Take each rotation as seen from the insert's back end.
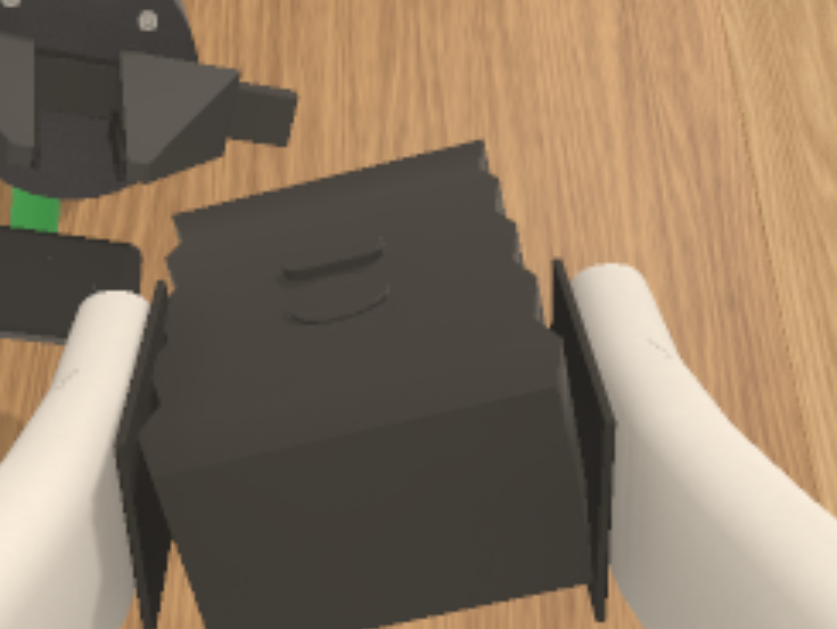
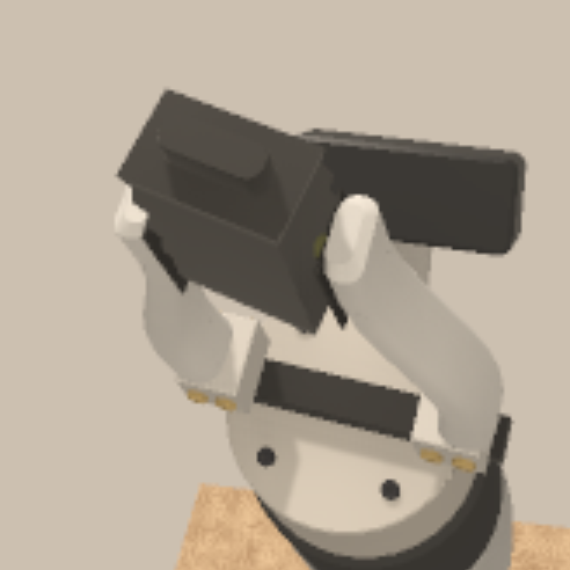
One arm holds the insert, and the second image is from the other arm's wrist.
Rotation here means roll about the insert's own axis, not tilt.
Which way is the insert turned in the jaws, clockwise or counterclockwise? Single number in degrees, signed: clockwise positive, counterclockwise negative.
-10
